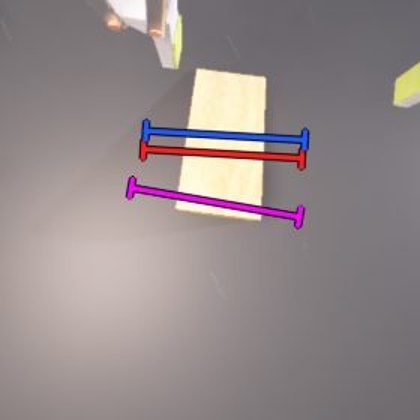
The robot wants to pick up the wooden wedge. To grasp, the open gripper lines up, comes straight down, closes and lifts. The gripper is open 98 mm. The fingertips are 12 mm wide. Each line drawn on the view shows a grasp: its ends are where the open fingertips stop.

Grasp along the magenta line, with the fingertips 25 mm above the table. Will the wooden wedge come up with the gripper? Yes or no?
Yes
